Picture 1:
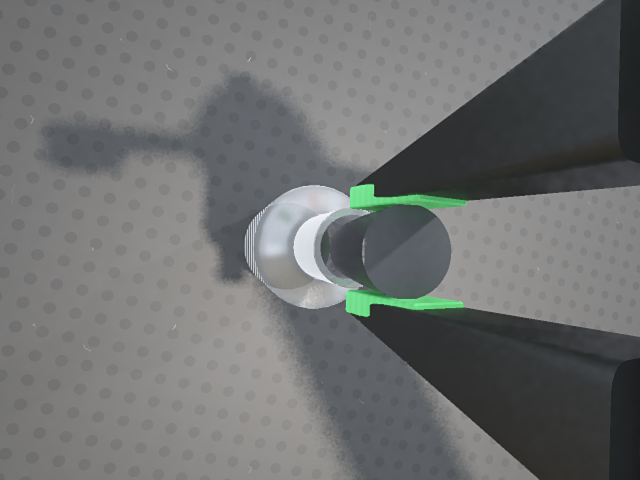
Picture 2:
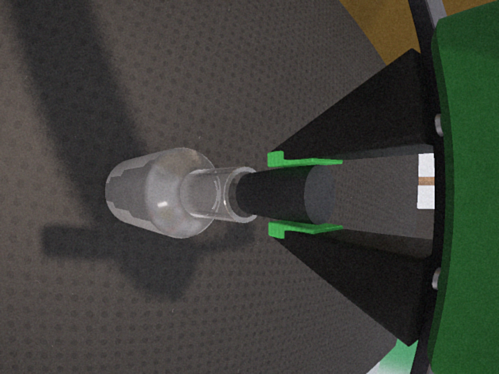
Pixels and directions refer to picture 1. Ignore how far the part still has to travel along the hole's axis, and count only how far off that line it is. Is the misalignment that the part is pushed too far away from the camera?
Yes

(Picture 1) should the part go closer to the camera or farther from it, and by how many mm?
closer to the camera, 1 mm

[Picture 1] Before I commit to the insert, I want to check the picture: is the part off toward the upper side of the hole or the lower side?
It's off toward the lower side in the picture.

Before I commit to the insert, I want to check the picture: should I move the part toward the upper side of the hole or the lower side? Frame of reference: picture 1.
Move it toward the upper side in the picture.
